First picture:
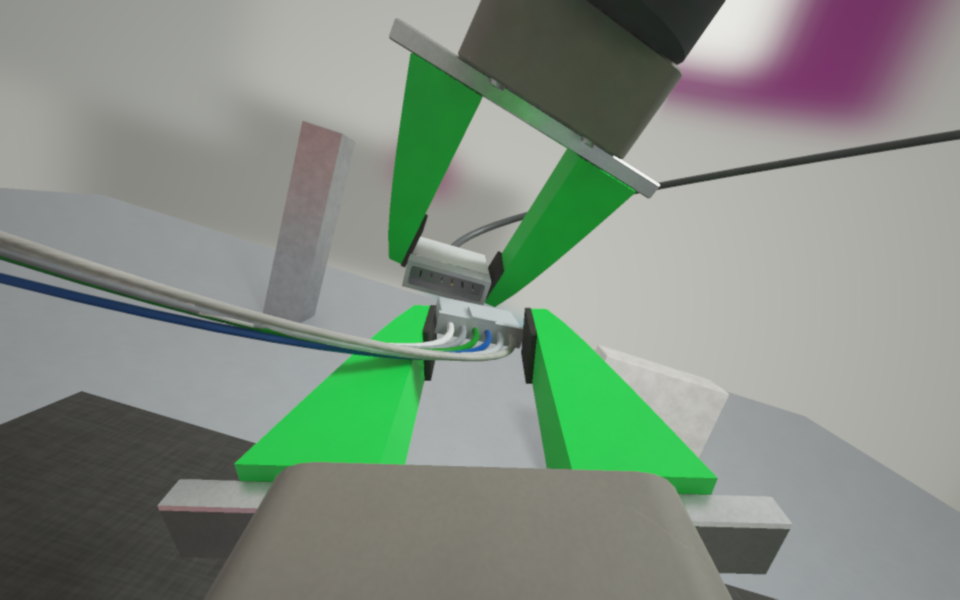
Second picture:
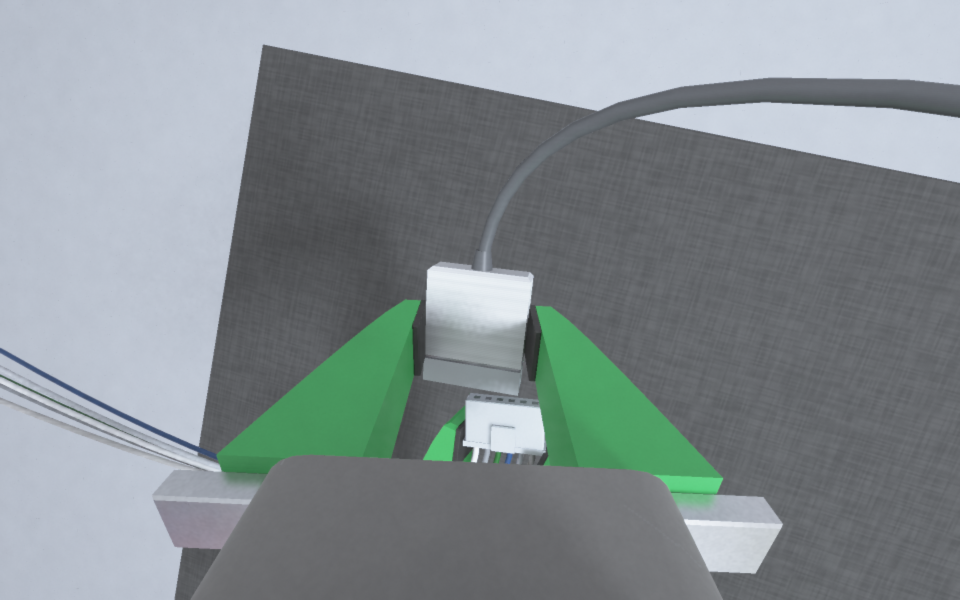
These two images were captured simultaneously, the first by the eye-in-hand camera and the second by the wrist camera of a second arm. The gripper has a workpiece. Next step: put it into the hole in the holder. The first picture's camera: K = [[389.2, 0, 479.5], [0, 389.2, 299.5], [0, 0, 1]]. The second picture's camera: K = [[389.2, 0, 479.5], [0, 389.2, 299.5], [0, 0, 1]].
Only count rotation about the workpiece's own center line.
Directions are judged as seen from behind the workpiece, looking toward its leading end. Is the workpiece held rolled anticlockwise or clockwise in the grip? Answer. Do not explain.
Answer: clockwise
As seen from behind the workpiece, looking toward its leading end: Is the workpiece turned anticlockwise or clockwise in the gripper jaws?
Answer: clockwise
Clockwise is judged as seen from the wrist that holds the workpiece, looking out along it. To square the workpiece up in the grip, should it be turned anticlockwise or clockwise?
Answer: anticlockwise
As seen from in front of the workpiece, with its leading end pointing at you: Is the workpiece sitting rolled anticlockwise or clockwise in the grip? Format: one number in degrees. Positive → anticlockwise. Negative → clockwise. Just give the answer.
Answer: +14
